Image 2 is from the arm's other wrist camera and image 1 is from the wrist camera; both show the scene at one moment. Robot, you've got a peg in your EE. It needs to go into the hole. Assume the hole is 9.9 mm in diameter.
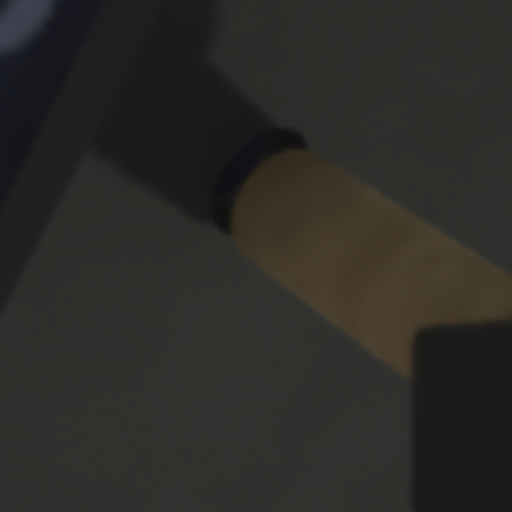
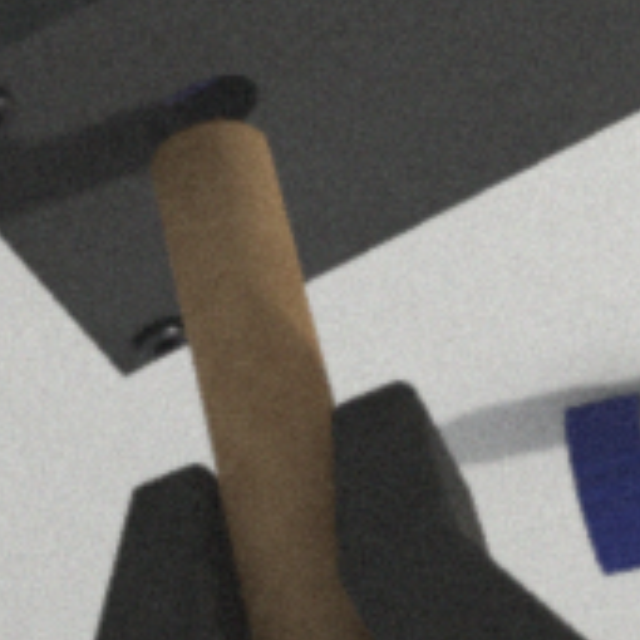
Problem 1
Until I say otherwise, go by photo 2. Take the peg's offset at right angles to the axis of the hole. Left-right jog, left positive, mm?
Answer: -0.9 mm

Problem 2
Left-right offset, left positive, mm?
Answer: 0.9 mm

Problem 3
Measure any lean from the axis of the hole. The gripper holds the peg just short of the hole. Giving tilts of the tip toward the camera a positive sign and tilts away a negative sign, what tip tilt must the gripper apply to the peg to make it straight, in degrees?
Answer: +7°

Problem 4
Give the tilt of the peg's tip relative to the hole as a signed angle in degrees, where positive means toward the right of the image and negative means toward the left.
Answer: +10°
